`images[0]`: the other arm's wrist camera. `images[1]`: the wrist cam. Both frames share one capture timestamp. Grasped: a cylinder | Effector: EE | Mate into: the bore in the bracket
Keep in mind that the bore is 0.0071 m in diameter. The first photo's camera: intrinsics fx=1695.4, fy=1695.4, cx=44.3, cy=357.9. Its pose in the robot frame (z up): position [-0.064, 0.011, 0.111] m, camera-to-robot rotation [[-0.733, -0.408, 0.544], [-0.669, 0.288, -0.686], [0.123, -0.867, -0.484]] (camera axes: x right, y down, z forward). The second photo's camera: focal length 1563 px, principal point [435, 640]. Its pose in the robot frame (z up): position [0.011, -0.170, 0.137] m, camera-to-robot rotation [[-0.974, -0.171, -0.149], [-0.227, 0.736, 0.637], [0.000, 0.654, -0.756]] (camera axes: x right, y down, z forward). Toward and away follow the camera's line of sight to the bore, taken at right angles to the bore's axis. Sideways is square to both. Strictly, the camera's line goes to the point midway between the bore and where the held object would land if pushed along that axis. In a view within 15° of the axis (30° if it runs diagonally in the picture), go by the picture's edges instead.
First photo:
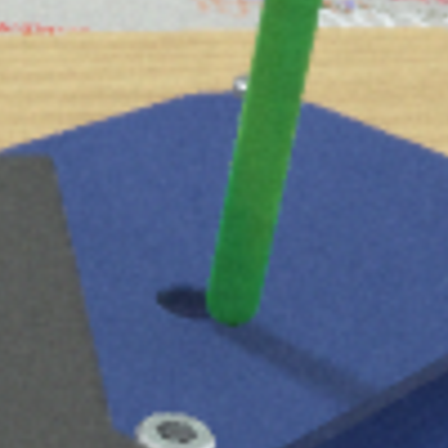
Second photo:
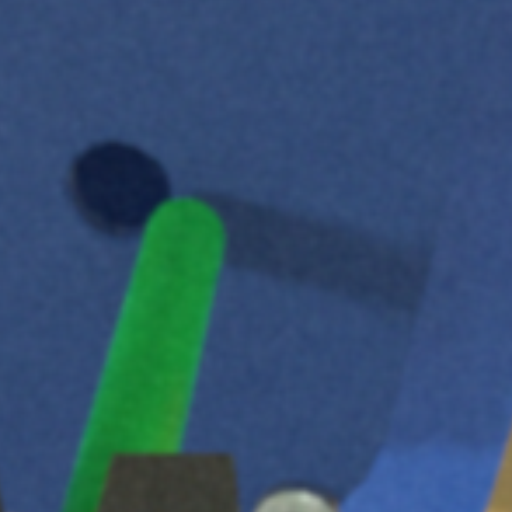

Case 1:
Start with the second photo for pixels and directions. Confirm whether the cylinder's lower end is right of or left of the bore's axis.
right
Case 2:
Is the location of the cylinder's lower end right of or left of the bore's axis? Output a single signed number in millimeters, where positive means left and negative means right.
-5.1
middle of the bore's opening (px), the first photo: [193, 302]
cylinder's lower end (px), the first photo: [228, 322]
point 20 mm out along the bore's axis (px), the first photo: [228, 117]
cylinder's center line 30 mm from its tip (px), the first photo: [286, 33]
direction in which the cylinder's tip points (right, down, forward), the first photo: [-0.12, 0.87, 0.48]
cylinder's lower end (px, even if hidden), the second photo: [190, 221]
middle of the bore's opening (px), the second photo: [119, 194]
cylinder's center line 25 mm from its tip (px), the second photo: [139, 415]
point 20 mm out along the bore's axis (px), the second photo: [68, 341]
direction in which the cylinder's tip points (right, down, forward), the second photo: [0.00, -0.65, 0.76]
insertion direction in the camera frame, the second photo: [0.00, -0.65, 0.76]
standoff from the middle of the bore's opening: 0.2 mm
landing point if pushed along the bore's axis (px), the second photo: [190, 220]
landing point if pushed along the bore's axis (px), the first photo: [228, 323]
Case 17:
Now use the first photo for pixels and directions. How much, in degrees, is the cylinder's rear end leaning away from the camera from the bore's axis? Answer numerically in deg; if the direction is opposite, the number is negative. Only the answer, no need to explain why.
0.0
